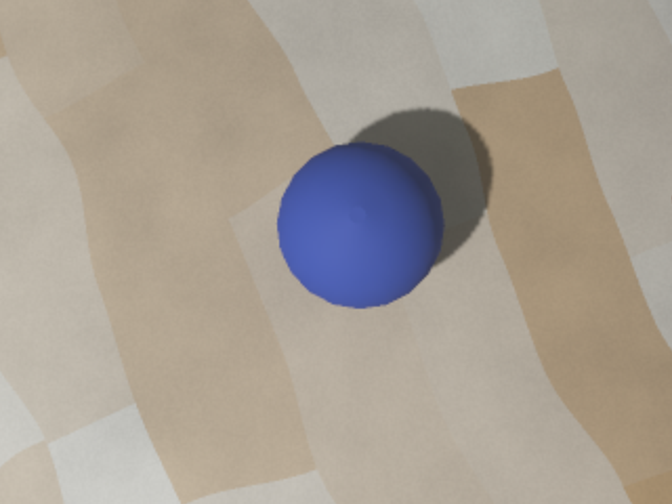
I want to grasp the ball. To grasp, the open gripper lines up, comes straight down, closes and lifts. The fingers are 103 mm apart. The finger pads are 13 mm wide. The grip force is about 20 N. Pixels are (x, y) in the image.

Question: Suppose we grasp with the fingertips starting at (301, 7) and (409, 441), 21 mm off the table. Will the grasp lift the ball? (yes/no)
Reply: yes
